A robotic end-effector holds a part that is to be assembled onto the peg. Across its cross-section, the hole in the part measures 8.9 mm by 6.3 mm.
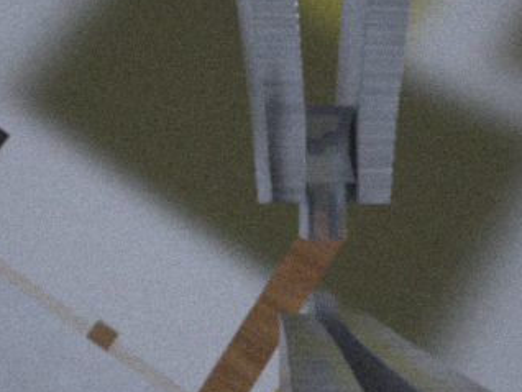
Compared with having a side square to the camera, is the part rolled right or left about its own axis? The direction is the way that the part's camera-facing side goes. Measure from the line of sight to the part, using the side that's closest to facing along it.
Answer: Right
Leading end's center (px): (321, 238)
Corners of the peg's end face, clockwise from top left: (308, 291), (328, 291), (335, 296), (315, 296)
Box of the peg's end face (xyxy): [308, 291, 335, 296]
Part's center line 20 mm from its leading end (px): (321, 172)
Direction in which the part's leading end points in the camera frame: [0.00, 1.00, -0.02]
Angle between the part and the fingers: 0°
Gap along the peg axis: 15.3 mm
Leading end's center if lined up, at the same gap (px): (321, 240)
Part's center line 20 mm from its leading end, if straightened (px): (321, 172)
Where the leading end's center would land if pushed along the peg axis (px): (321, 289)
